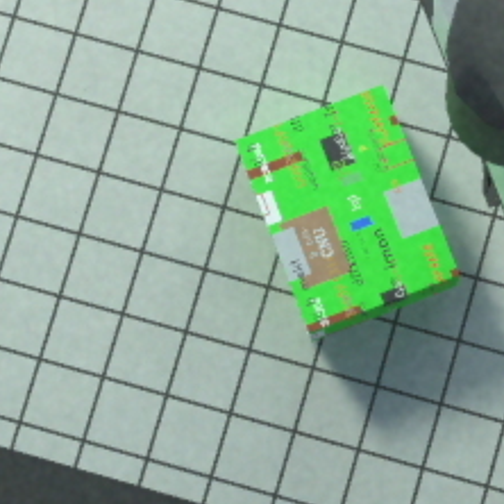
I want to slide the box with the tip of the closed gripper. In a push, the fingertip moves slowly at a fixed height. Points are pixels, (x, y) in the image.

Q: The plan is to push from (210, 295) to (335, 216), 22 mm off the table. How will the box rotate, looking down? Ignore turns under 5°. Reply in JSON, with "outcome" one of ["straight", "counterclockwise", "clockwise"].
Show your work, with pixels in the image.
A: In the image, it goes mostly right.
The center of mass is at (347, 213). Projected to the push's height, it's at (346, 209).
The push's line passes through the center of mass.
Pushing right, through the center of mass, slides it with almost no turn.
Answer: {"outcome": "straight"}
